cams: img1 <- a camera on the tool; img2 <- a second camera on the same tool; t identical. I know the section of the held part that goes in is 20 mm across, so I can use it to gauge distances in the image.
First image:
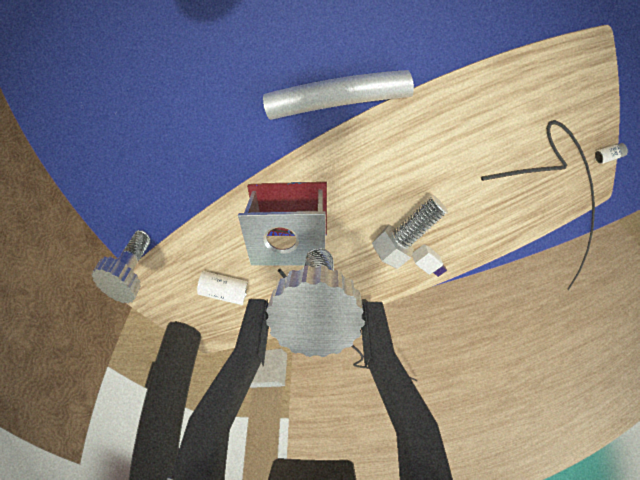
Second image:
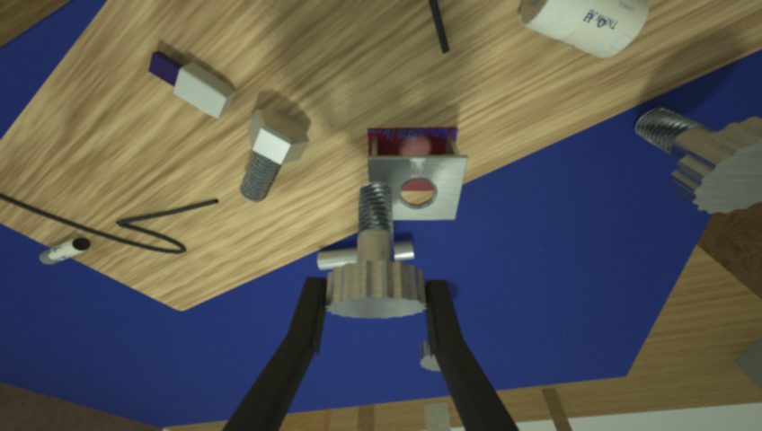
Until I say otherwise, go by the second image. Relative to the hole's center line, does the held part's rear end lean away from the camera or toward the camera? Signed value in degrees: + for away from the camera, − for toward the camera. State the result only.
19

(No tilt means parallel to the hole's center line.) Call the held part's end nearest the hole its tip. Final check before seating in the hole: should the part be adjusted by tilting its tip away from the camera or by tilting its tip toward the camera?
It should be adjusted by tilting its tip 19° away from the camera.

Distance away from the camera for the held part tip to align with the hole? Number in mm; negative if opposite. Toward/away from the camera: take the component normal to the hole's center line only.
12

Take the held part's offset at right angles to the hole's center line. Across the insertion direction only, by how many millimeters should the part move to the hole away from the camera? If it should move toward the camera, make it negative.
+12 mm

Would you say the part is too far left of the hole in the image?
Yes

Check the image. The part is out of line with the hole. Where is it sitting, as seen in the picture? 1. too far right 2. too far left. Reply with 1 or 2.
2
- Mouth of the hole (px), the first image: x=281, y=240
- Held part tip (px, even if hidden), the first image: x=319, y=260
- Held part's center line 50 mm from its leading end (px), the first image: x=316, y=301
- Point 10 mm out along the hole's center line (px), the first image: x=279, y=250
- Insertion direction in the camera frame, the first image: [0.01, -0.67, 0.75]
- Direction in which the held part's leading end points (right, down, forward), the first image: [0.03, -0.38, 0.92]
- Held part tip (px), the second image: x=375, y=190
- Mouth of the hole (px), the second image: x=417, y=194
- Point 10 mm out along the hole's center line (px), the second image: x=419, y=203
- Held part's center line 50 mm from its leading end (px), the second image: x=376, y=271
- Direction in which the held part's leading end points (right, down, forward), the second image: [-0.02, -0.86, 0.50]
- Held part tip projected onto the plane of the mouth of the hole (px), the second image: x=375, y=181
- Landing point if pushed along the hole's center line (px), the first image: x=319, y=250

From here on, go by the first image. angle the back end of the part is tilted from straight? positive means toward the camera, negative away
+19°
